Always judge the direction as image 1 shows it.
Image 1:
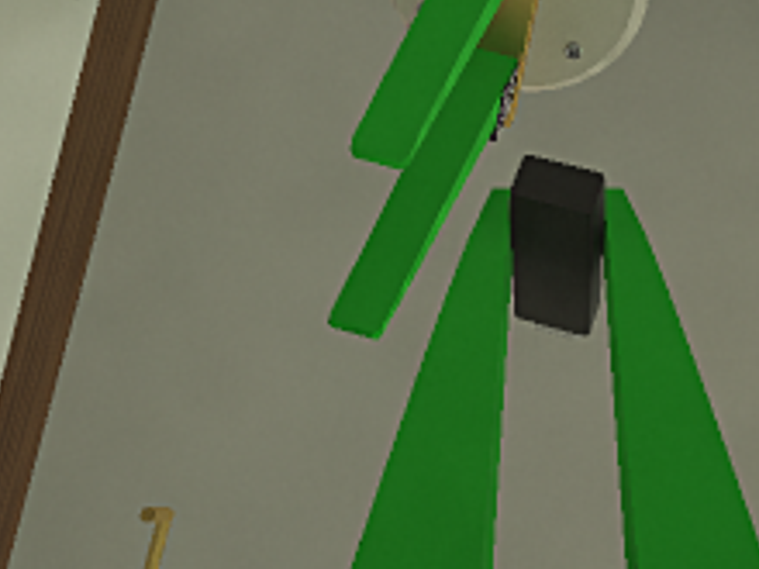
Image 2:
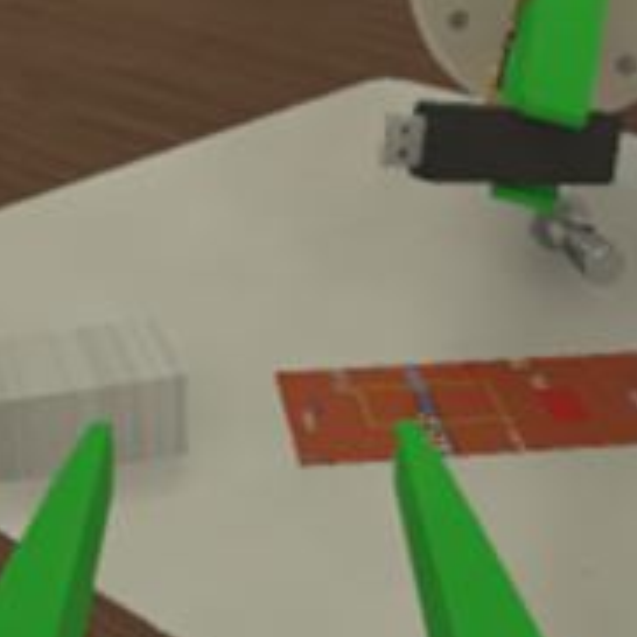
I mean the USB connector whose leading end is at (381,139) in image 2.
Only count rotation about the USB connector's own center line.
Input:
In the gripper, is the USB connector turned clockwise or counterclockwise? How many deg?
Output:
Clockwise, 17°
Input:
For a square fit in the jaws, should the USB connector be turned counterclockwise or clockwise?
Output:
Counterclockwise
